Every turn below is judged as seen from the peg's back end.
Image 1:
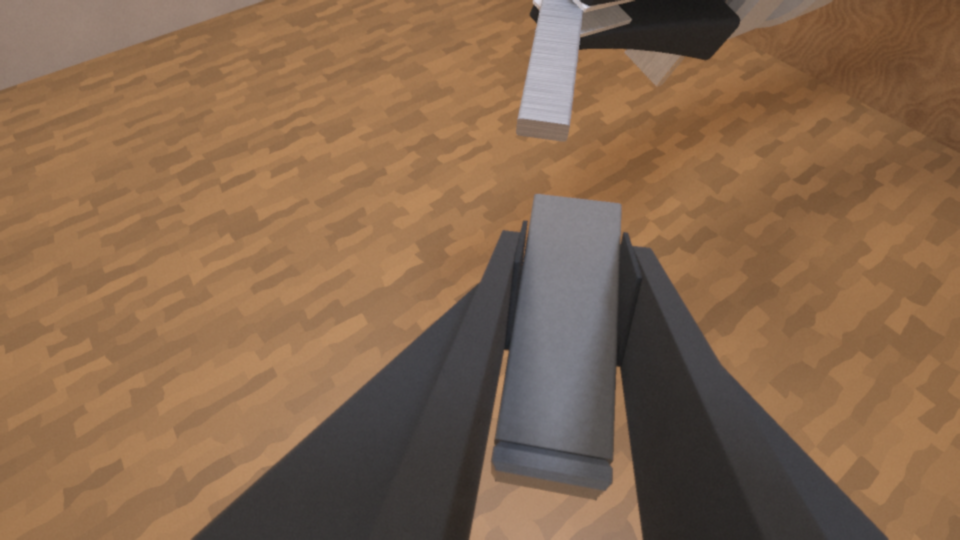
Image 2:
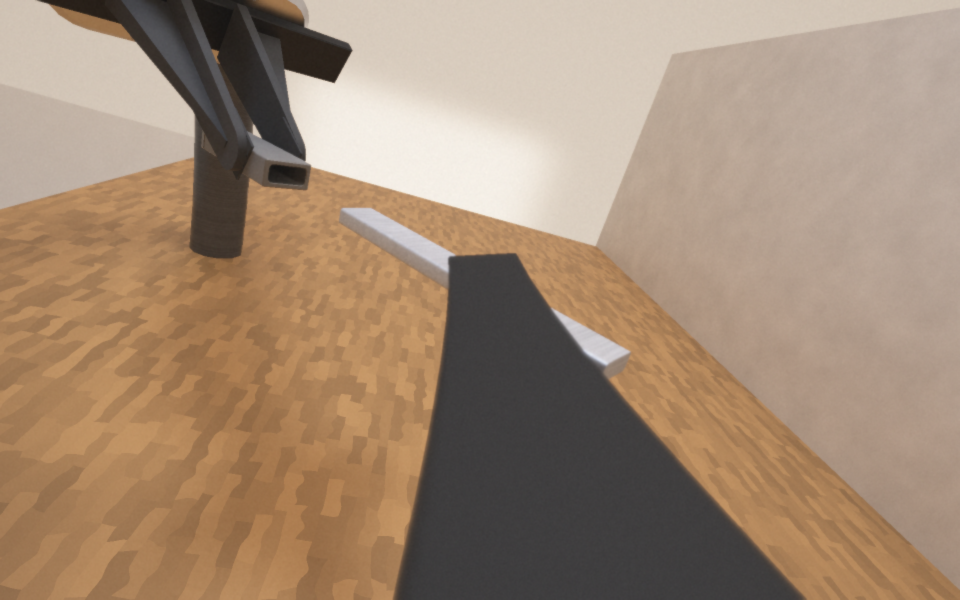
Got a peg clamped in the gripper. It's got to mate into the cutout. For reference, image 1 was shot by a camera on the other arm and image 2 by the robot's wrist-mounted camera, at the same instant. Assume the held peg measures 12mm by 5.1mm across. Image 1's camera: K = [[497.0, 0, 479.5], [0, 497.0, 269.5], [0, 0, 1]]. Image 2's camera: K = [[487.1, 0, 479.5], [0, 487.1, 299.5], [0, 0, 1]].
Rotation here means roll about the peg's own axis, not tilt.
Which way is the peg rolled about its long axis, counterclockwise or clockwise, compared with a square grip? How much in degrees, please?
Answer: Clockwise, 19°
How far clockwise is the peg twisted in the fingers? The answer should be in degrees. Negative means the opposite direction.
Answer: 19
